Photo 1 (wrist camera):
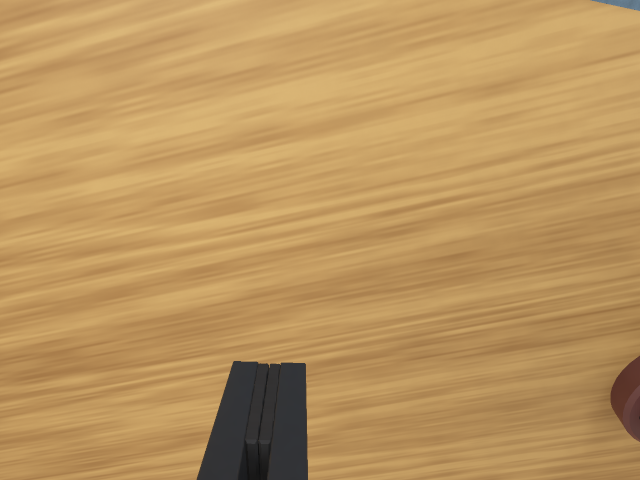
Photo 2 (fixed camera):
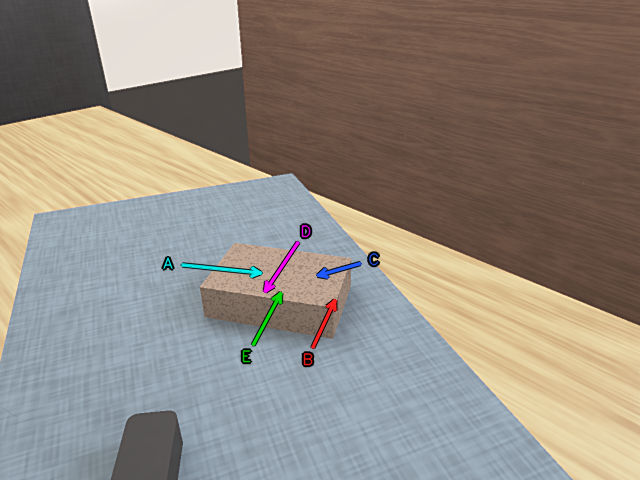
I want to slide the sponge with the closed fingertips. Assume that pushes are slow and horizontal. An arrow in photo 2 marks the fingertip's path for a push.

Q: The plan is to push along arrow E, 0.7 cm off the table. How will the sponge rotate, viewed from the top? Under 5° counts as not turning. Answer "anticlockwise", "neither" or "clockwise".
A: neither
